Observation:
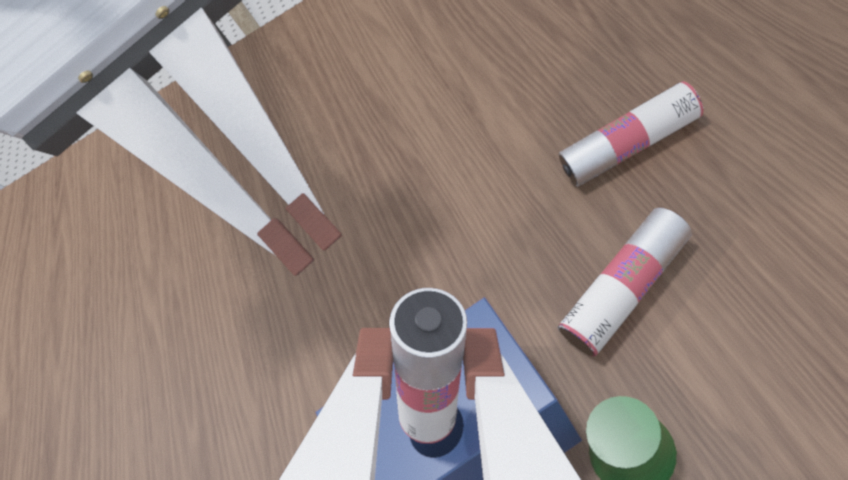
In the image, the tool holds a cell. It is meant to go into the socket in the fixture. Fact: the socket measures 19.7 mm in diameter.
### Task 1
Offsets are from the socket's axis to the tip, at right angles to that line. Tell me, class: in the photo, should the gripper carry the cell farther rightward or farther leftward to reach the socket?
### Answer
It should carry it farther leftward.

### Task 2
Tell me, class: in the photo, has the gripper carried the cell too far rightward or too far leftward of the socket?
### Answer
It has carried it too far rightward.

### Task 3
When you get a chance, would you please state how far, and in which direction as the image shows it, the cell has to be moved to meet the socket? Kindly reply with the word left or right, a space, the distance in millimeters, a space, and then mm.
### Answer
left 1.4 mm

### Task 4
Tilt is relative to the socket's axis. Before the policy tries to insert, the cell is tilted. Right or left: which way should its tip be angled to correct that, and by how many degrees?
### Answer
Right, 21.7 degrees

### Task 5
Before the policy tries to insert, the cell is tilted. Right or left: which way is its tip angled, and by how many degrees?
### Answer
Left, 21.7 degrees
